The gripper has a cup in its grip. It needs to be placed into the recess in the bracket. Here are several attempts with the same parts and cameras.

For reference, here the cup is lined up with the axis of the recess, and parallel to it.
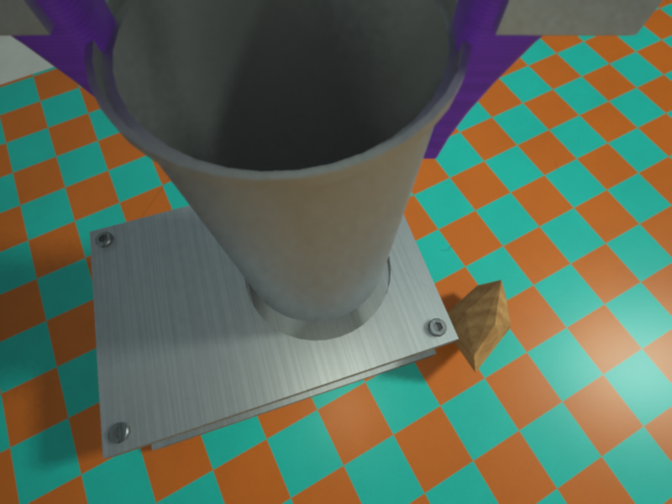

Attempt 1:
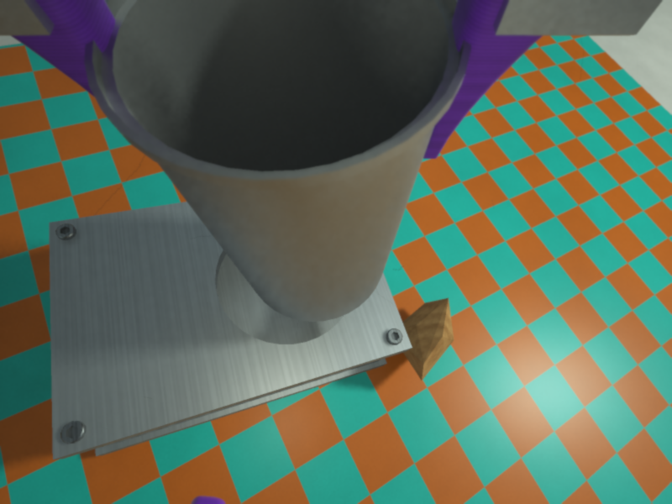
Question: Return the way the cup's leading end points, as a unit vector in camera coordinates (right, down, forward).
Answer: [0.00, 0.41, 0.91]
